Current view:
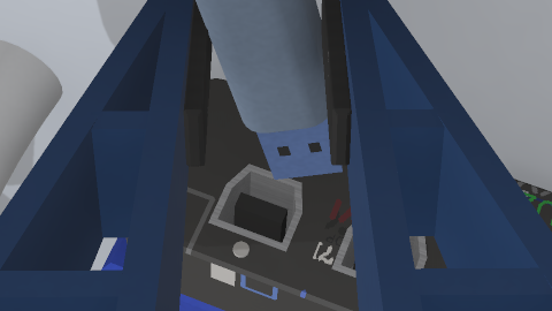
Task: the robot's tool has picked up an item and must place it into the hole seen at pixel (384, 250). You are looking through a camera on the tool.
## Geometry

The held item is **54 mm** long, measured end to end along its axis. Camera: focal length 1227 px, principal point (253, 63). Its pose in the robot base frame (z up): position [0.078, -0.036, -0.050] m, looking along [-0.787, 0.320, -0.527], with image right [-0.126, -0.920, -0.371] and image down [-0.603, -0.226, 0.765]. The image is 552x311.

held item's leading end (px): (308, 150)
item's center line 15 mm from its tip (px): (282, 72)
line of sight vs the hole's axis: 26°
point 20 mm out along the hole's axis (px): (404, 171)
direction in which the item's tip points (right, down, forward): [0.22, 0.61, 0.76]
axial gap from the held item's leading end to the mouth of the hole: 13.7 mm
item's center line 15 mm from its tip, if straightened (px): (316, 80)
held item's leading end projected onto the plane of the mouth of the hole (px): (301, 205)
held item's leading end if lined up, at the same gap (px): (397, 198)
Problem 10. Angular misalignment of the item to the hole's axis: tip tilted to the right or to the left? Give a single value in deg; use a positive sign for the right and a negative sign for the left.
15
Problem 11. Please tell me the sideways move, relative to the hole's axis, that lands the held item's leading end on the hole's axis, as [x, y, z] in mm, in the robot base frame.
[-1.8, -11.5, 1.9]
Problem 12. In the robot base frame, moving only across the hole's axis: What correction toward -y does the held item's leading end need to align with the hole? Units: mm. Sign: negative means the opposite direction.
11.5
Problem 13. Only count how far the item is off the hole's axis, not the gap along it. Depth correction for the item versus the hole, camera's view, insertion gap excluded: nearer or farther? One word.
nearer
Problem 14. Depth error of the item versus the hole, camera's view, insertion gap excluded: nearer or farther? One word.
farther
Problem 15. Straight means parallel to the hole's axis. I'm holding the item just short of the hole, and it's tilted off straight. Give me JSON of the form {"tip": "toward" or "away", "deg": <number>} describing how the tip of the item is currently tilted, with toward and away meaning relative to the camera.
{"tip": "toward", "deg": 2}
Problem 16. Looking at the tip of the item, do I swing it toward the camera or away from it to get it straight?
Away
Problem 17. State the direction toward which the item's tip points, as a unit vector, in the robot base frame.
[-1.00, -0.10, -0.01]
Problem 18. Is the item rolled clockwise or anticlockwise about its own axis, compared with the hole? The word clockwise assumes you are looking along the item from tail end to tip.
anticlockwise
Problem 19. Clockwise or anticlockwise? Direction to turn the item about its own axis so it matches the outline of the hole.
clockwise
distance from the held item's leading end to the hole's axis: 11.8 mm
